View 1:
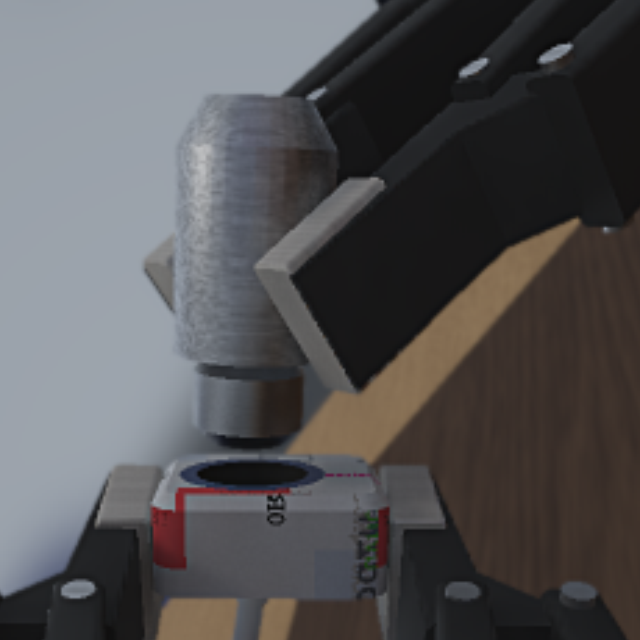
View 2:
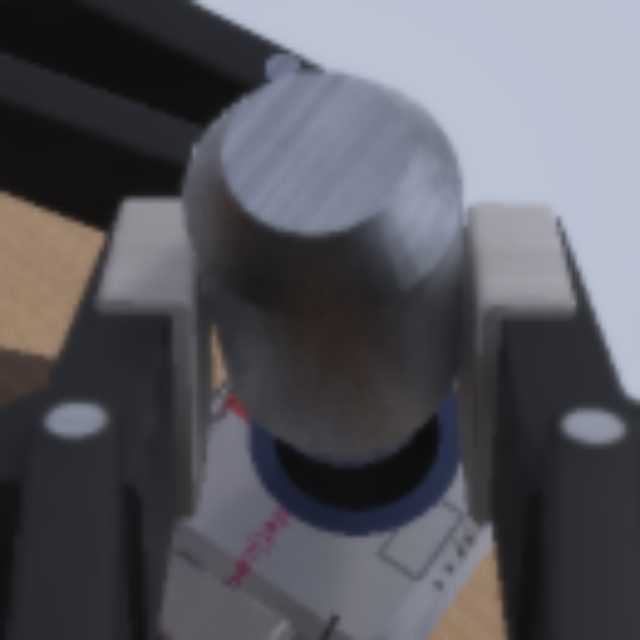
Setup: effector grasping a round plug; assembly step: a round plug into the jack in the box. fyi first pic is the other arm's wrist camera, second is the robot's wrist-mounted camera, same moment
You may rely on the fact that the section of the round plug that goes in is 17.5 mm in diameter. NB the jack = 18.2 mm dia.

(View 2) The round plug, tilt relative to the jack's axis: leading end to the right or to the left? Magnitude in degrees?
Right, 4°
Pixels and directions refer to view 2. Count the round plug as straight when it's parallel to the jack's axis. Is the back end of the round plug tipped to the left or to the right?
left
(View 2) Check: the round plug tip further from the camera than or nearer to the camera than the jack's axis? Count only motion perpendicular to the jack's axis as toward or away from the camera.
Further
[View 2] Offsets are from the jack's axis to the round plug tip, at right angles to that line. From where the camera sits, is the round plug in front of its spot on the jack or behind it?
behind
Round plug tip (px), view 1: (246, 440)
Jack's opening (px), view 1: (252, 473)
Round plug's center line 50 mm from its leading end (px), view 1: (258, 108)
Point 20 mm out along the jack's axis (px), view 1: (252, 350)
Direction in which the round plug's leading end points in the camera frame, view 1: [-0.04, 0.95, 0.30]
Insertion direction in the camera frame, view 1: [0.00, 0.97, 0.25]
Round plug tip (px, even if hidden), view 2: (350, 397)
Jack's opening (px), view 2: (356, 432)
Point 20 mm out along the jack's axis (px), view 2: (359, 355)
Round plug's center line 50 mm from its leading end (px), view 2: (317, 159)
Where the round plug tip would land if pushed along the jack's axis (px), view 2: (349, 418)
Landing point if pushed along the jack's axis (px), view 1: (247, 475)
